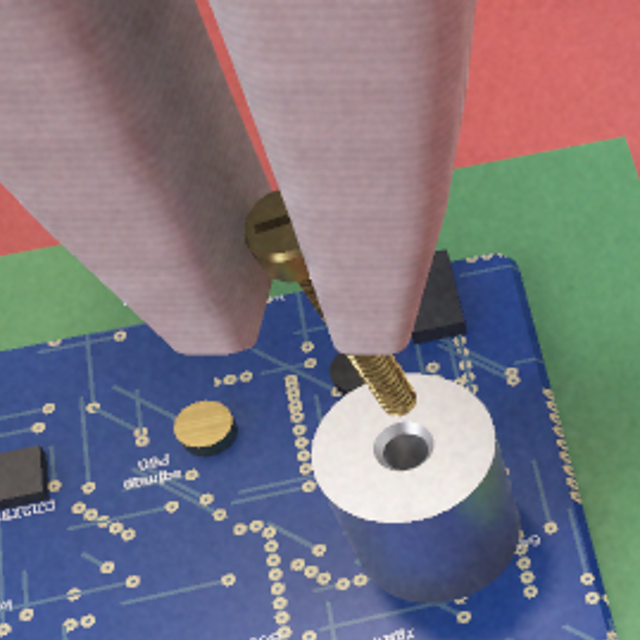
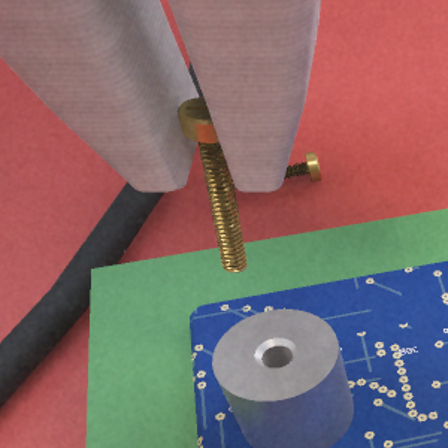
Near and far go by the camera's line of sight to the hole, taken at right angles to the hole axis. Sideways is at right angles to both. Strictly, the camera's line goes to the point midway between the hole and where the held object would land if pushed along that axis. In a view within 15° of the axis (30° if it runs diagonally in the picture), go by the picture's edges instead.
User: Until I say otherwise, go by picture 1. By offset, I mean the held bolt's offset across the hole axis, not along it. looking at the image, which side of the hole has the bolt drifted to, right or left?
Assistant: right
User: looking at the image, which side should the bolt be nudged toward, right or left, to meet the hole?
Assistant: left
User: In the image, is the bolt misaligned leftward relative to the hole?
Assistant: No
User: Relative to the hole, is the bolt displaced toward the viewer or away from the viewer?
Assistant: Toward the viewer
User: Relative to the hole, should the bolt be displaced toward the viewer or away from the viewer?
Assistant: Away from the viewer
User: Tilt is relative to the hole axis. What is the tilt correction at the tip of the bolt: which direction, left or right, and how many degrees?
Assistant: Left, 9°
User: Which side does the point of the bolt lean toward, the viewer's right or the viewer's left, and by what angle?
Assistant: The viewer's right, 9°
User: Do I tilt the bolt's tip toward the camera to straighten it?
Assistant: Yes.
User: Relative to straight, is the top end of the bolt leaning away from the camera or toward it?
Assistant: It leans 3 degrees toward the camera.
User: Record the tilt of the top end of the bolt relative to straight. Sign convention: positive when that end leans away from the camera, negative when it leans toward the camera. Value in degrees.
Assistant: -3°
